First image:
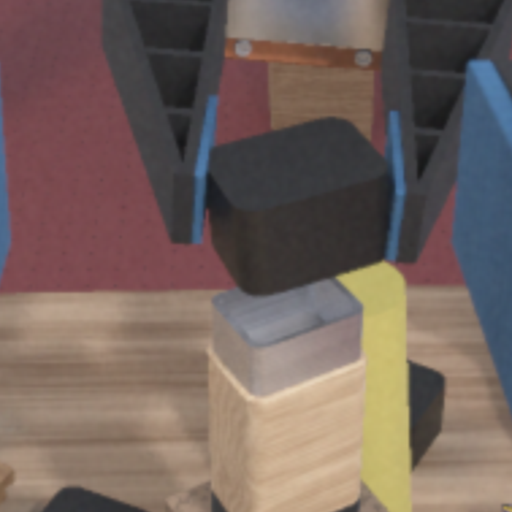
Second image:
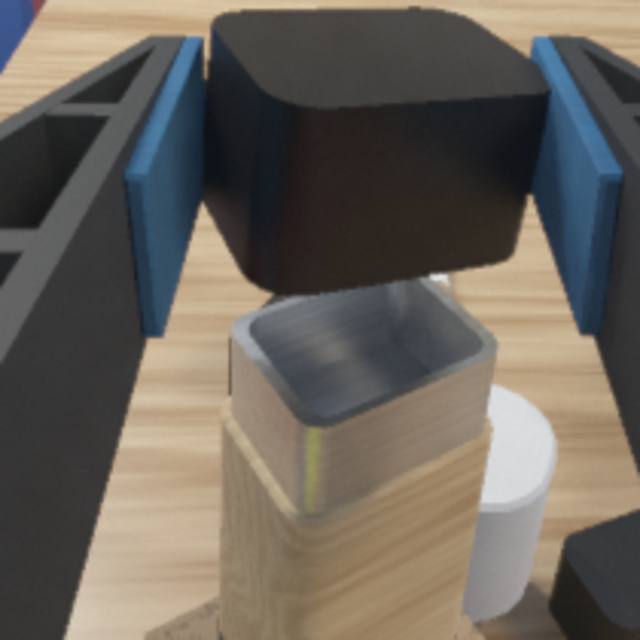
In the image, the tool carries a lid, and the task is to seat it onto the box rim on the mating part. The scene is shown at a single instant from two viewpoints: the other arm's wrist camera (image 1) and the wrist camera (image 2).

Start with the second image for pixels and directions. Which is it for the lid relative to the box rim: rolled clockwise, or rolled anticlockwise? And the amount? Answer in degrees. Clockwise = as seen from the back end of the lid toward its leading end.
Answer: Clockwise, 8°
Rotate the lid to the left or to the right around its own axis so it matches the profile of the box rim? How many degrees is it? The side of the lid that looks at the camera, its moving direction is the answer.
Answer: Right, 8°
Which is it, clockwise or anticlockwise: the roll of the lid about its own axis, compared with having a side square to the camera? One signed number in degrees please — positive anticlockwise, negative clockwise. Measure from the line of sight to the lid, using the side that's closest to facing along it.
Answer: 29
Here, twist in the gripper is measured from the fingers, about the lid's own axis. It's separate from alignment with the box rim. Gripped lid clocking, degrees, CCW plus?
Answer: +24°
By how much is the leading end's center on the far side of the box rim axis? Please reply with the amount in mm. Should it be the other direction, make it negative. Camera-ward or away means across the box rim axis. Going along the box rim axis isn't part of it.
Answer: 1.3
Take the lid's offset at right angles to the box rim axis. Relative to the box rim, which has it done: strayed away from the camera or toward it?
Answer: away
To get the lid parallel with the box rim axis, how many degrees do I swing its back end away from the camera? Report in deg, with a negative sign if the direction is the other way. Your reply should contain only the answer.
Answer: -2
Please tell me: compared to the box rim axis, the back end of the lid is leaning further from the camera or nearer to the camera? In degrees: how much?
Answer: Further, 2°
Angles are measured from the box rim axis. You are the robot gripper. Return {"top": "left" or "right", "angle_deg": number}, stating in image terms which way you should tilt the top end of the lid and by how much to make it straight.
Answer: {"top": "left", "angle_deg": 4}
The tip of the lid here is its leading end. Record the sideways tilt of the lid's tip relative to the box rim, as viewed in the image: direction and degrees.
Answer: Left, 4°
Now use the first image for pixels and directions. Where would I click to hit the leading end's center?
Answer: (299, 246)
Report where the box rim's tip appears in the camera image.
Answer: (287, 303)
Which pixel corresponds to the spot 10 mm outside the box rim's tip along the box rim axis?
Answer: (287, 267)
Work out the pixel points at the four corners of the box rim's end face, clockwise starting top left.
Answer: (206, 297), (317, 259), (369, 310), (254, 352)
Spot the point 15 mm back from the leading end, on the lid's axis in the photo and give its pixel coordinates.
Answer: (295, 189)
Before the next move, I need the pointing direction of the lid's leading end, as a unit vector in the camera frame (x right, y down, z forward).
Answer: [0.08, 0.85, 0.53]
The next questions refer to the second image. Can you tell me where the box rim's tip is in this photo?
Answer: (365, 335)
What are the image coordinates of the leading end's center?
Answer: (355, 217)
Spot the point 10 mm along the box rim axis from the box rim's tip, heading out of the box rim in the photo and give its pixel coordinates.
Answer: (372, 271)
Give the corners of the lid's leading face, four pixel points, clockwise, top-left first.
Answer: (187, 176), (426, 153), (534, 260), (257, 307)
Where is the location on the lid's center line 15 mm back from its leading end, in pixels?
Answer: (373, 106)
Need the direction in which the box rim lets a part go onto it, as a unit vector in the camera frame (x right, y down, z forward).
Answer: [-0.08, 0.90, 0.43]
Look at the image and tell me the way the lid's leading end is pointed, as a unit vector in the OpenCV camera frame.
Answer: [-0.14, 0.91, 0.40]
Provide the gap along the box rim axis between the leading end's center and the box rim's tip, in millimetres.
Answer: 16.8 mm
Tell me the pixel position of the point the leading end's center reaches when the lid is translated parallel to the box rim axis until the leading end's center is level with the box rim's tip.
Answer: (346, 326)
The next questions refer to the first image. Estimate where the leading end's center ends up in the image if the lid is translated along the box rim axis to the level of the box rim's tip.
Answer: (298, 308)
